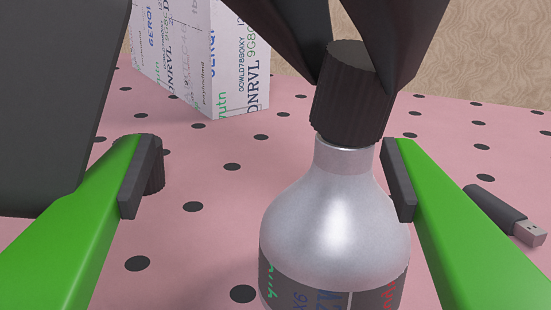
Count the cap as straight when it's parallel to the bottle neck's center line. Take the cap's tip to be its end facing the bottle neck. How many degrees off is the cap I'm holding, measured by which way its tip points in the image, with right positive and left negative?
-9°

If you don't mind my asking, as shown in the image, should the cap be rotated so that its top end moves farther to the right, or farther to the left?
Its top end should move 9° farther to the left.

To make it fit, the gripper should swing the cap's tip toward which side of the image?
Right

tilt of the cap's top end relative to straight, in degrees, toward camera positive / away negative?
+7°

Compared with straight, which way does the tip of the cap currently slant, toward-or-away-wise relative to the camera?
Away from the camera

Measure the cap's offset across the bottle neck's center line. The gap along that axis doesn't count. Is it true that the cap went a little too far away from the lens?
Yes
